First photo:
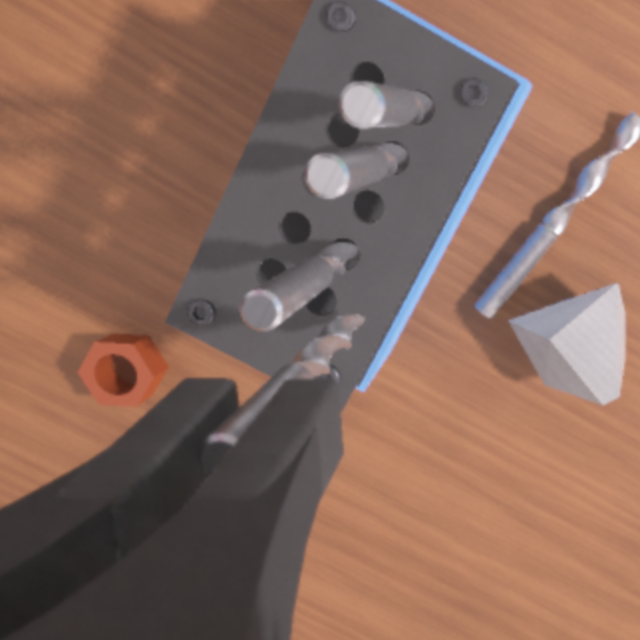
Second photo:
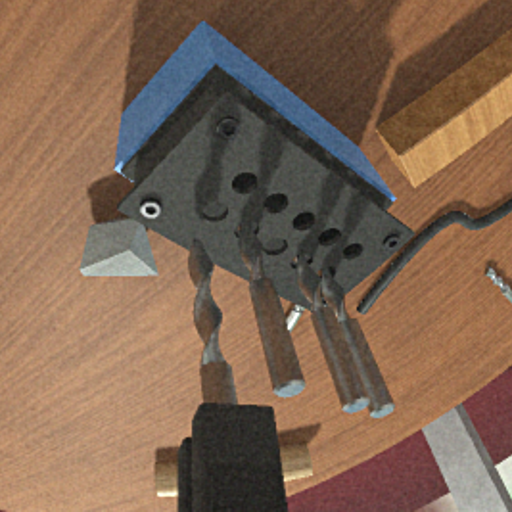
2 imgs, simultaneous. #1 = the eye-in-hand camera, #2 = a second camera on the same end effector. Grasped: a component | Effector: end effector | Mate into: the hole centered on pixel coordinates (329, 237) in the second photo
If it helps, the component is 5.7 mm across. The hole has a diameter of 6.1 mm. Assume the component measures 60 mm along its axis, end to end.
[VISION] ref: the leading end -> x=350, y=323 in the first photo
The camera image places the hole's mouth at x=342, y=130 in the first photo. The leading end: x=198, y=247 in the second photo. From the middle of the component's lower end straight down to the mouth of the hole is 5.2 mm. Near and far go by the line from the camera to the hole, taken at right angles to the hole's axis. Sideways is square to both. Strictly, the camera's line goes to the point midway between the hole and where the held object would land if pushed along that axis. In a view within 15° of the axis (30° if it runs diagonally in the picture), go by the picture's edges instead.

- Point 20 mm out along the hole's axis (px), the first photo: x=310, y=132
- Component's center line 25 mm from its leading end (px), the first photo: x=311, y=364
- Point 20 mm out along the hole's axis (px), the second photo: x=356, y=293
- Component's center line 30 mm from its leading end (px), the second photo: x=213, y=354
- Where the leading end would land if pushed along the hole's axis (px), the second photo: x=196, y=232
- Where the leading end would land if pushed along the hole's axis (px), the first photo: x=357, y=316

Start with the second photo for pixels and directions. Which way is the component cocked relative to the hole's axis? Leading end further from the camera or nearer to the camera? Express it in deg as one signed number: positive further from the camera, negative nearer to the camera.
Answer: 0

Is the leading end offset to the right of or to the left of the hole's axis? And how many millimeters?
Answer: Left, 30.5 mm

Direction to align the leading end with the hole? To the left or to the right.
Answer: Right

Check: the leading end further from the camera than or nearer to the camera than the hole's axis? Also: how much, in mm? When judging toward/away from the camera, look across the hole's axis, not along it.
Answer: Nearer, 15.4 mm

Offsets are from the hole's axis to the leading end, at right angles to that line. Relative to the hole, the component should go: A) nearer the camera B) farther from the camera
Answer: B
